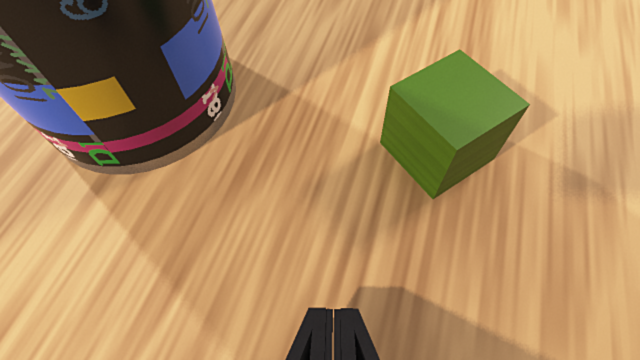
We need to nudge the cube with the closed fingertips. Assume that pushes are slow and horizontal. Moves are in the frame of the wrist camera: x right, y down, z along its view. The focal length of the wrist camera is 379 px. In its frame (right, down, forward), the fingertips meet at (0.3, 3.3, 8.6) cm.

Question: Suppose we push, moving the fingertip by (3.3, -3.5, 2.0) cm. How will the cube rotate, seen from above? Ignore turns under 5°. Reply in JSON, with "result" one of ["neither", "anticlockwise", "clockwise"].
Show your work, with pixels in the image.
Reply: The push goes from (333, 322) to (449, 170).
In the image, it goes mostly up.
The center of mass is at (446, 125). Projected to the push's height, it's at (444, 130).
The push's line passes right of the center of mass.
Pushing up, right of the center of mass, turns it counterclockwise.
Answer: {"result": "anticlockwise"}
